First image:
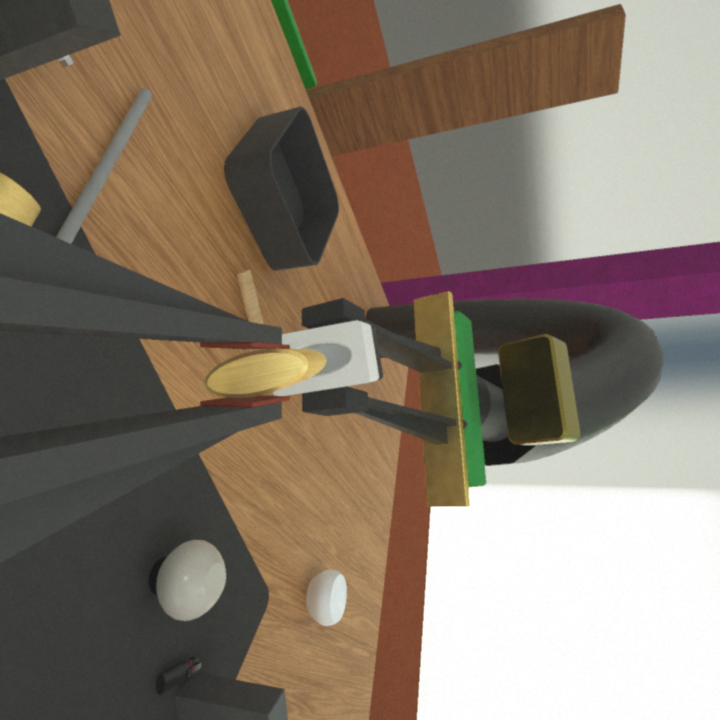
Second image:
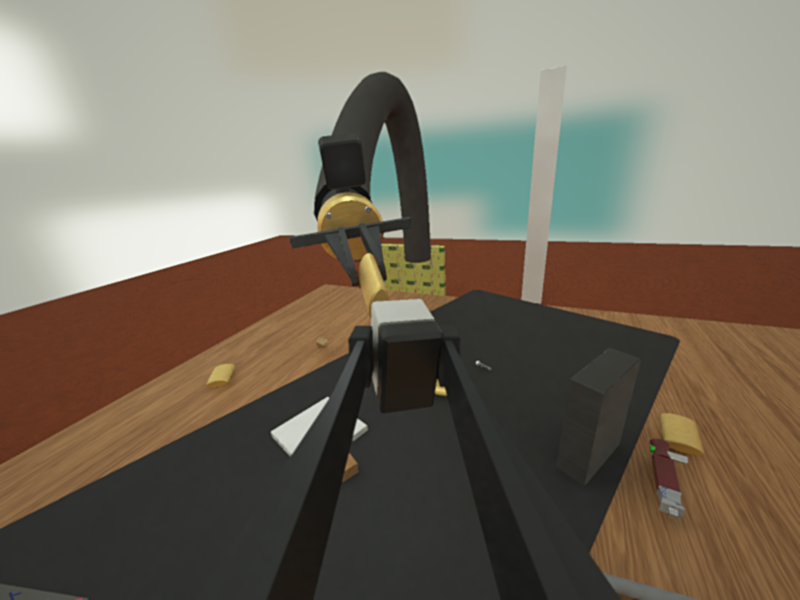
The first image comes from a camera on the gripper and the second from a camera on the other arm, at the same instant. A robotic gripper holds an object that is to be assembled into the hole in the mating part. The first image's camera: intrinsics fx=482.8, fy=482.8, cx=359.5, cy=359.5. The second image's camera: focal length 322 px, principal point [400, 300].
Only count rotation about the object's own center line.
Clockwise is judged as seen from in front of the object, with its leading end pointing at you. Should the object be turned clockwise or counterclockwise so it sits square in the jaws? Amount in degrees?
counterclockwise, 12 deg
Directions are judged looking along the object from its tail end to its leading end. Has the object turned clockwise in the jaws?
no
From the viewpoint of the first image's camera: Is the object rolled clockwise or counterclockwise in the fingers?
counterclockwise
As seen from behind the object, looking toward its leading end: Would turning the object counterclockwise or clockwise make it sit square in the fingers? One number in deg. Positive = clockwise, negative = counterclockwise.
12
